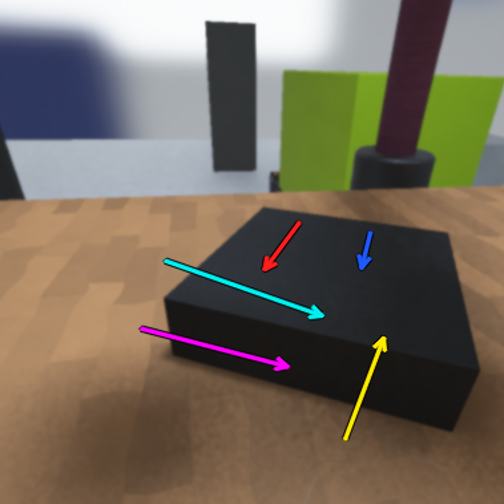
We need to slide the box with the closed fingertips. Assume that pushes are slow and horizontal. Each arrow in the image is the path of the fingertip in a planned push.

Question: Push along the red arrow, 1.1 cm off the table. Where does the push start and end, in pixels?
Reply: From (299, 223) to (264, 269)

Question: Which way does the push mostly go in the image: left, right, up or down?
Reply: down

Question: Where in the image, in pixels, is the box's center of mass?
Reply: (329, 285)

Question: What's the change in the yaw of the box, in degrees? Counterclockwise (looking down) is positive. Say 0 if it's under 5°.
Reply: 29
